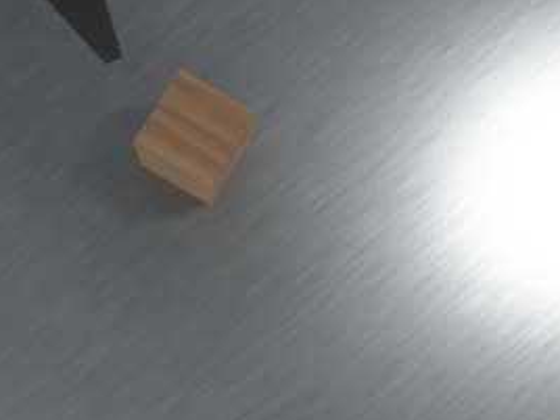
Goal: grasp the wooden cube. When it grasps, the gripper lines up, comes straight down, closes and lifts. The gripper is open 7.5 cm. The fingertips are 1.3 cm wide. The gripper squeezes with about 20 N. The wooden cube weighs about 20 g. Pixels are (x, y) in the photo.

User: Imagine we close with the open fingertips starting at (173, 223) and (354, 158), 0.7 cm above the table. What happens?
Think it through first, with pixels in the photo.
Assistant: Way in: clear.
The fingers overlap it by 2.5 cm from their tips.
They only catch its edge, so the first finger pushes it aside.
Answer: A finger catches its edge, and pushes it aside.
